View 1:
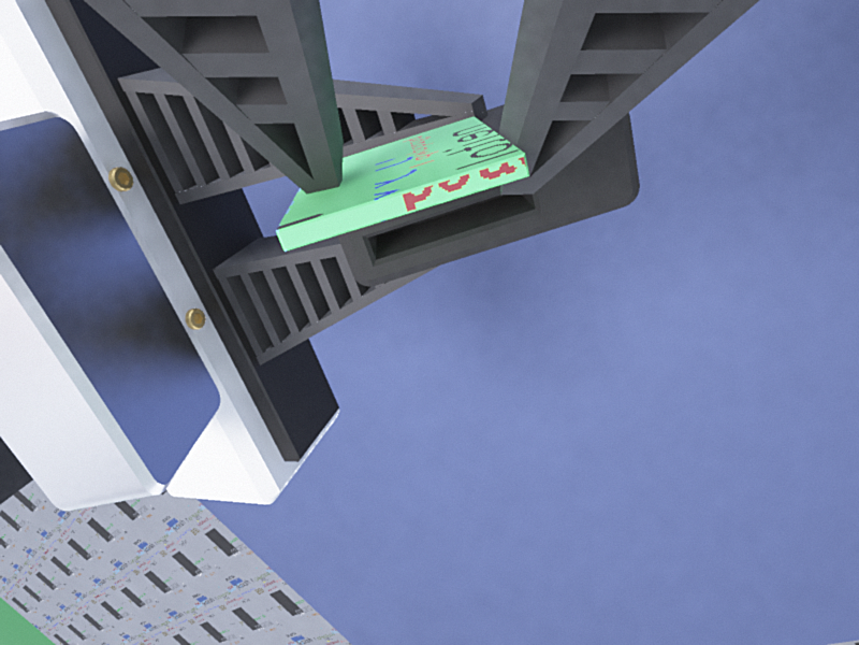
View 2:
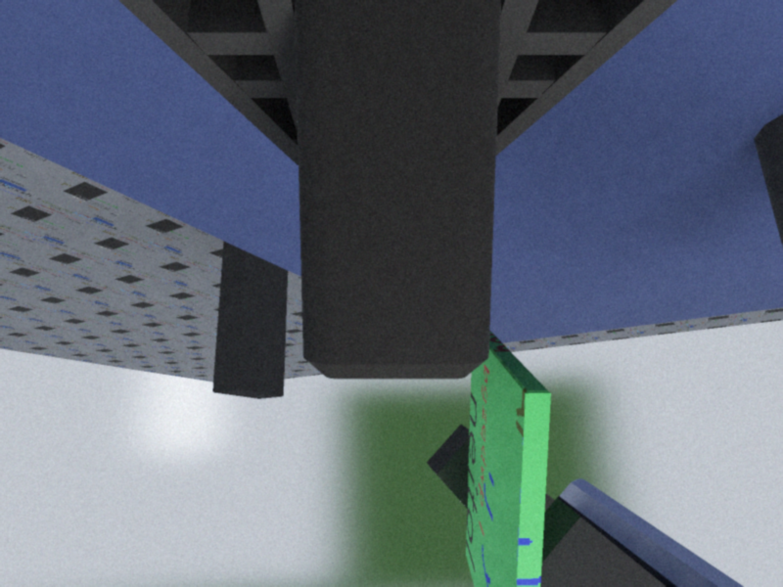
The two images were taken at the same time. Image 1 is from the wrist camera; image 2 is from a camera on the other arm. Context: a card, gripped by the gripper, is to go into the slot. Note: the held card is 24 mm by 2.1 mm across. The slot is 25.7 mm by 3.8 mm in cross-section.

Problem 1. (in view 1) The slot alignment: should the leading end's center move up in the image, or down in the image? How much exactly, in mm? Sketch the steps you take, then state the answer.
Leading end at (393, 149), slot at (452, 224)
Gap along the axis ≈ 0.6 mm
Pushed straight in, it lands at (393, 149)
Its miss has a component of 76.1 px up in the image
Scale that way ≈ 6.84 px/mm
Offset = 76.1 / 6.84 = 11.1 mm
So: Down, 11.1 mm
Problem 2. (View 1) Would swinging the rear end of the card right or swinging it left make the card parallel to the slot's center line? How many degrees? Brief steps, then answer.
Leading end at (393, 149)
30 mm back along its center line: (401, 199)
If it were straight, that would be at (401, 198)
The difference has a component of 0.2 px left
At about 10.45 px/mm, that's 0.2 / 10.45 = 0.0 mm
Its rear end leans asin(0.0 / 30) = 0° that way
So: 0 deg
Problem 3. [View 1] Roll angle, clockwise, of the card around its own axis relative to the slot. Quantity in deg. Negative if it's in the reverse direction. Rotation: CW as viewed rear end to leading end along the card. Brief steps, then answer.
Across its leading end, its midline runs from (313, 175) to (475, 124)
Matched to the slot, that would run from (314, 176) to (475, 122)
So it's rolled about 1° clockwise
So: 1
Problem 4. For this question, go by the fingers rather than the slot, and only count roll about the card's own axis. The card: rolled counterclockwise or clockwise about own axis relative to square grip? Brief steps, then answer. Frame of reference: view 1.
Across its leading end, its midline runs from (313, 175) to (475, 124)
Square in the fingers, that would run from (308, 151) to (477, 148)
So it's rolled about 16° counterclockwise
So: Counterclockwise
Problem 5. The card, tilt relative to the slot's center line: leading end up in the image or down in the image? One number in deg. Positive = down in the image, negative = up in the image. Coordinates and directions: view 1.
0
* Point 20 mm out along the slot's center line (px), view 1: (470, 269)
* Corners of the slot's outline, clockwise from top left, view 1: (367, 239), (531, 186), (536, 210), (375, 261)
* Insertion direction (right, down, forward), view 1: [-0.06, -0.43, 0.90]
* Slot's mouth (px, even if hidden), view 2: (377, 336)
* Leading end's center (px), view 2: (503, 352)
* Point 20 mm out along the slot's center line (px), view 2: (377, 498)
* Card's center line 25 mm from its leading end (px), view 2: (495, 568)
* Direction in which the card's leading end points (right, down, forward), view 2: [0.00, -0.99, -0.16]
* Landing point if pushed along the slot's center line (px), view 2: (503, 347)
